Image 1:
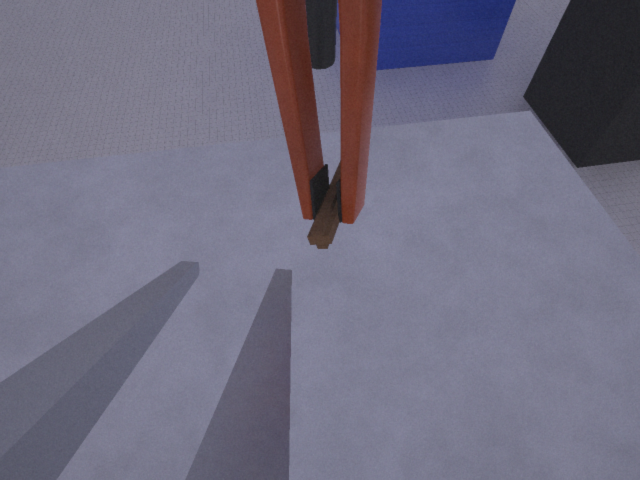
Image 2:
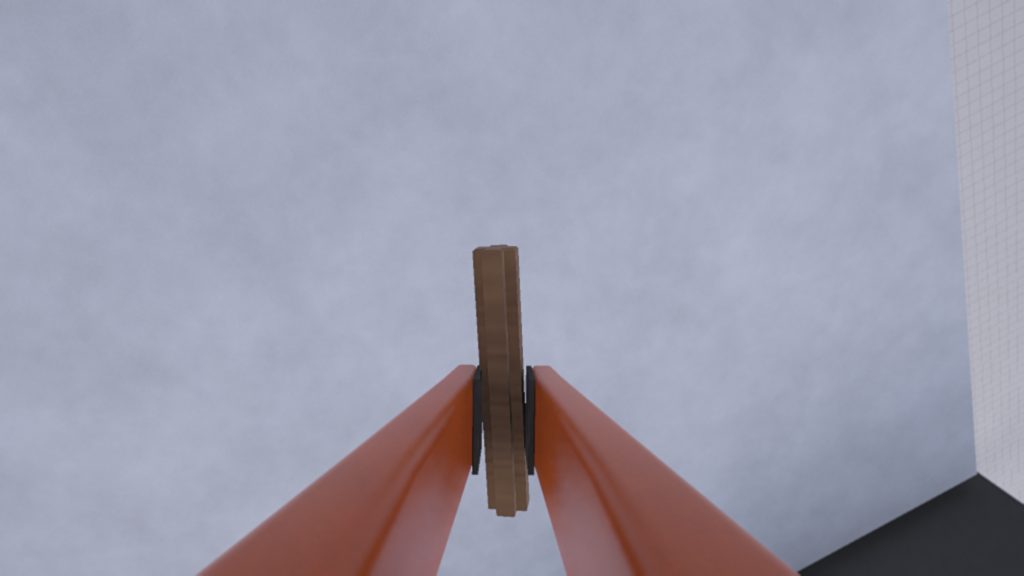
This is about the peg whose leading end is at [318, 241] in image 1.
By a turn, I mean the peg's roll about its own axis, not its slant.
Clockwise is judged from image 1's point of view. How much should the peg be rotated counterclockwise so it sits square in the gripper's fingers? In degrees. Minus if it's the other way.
-10
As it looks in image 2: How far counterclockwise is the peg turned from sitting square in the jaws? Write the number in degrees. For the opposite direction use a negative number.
-10
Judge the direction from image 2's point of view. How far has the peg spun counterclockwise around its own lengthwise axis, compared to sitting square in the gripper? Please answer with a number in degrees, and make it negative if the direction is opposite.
-10
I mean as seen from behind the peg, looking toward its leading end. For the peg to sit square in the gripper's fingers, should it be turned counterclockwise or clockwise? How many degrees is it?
counterclockwise, 10 degrees
